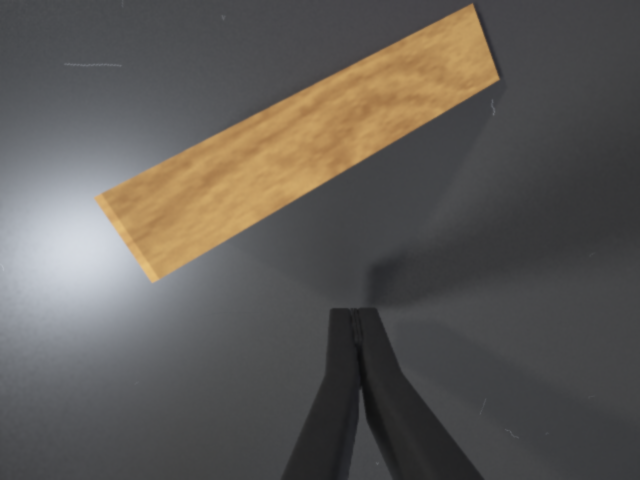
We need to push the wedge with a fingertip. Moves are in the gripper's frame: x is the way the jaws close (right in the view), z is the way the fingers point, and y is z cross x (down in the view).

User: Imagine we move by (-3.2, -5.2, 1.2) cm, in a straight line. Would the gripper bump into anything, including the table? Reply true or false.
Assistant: true

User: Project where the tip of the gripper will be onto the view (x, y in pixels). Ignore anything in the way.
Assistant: (243, 155)

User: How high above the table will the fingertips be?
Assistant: 1.1 cm
